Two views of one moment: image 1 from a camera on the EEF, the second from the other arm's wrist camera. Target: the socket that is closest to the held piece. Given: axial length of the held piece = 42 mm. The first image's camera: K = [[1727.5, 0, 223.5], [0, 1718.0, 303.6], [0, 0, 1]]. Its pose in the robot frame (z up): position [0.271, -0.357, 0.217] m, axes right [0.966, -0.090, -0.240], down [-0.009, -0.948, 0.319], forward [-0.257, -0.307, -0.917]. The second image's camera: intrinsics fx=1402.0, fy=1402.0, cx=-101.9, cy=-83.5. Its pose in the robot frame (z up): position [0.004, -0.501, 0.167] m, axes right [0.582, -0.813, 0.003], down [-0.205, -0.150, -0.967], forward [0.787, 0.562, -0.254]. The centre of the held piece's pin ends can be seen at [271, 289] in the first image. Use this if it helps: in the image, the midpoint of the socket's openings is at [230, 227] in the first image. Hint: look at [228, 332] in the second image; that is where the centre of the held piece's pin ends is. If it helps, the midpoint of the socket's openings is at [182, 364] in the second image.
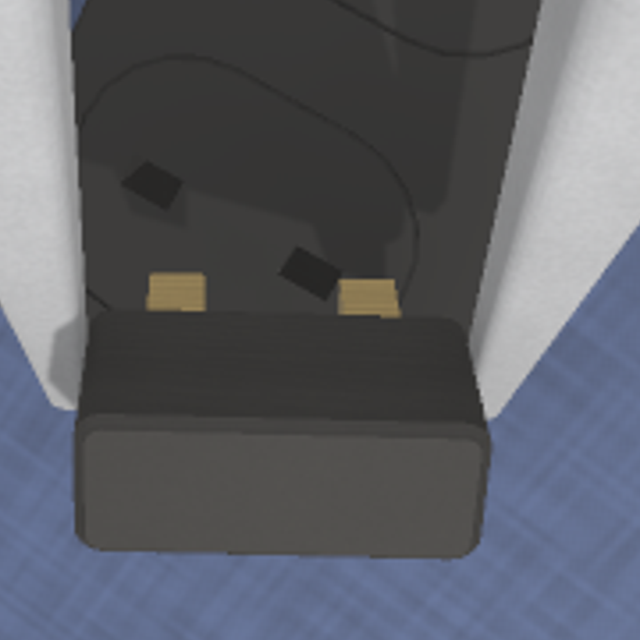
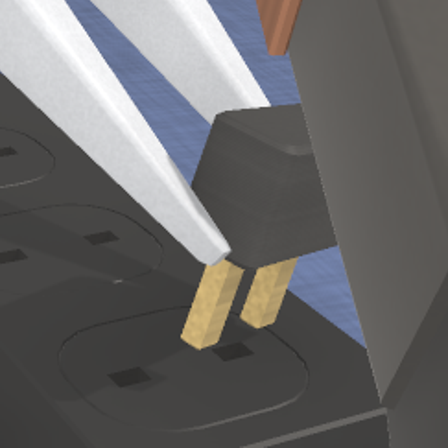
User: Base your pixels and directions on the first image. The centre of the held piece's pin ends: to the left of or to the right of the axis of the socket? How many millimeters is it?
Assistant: right, 6.3 mm

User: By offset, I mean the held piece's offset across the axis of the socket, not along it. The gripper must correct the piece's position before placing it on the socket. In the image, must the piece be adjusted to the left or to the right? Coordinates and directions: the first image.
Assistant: To the left

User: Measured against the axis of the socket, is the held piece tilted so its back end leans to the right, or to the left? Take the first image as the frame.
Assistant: right

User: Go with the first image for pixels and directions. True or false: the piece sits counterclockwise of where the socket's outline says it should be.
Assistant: True.

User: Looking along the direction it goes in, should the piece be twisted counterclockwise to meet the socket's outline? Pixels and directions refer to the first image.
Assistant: No.

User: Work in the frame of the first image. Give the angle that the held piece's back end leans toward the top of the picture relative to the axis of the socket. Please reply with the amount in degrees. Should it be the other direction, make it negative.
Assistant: -10

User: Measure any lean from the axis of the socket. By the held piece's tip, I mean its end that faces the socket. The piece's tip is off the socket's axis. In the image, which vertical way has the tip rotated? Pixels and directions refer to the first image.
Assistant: Up

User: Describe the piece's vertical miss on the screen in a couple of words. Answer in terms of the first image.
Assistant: Too far down
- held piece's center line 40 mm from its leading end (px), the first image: [280, 485]
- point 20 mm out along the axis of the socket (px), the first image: [187, 278]
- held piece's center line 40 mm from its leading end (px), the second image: [301, 130]
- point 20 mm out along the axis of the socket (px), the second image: [188, 264]
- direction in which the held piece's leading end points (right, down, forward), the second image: [-0.28, 0.94, 0.18]
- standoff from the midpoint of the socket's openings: 5.8 mm
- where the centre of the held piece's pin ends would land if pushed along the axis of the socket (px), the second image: [226, 360]
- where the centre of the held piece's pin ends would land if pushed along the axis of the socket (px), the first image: [281, 274]

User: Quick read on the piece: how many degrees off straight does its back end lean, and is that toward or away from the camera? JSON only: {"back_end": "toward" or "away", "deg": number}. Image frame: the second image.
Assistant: {"back_end": "away", "deg": 8}

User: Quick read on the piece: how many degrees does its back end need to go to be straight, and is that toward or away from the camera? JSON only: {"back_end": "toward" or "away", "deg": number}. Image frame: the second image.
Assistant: {"back_end": "toward", "deg": 8}

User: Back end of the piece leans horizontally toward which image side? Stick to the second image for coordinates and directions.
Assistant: Right

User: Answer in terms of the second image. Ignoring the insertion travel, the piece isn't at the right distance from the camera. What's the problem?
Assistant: It's too far from the camera.

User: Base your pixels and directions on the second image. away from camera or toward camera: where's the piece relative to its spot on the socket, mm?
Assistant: away from camera, 3.2 mm
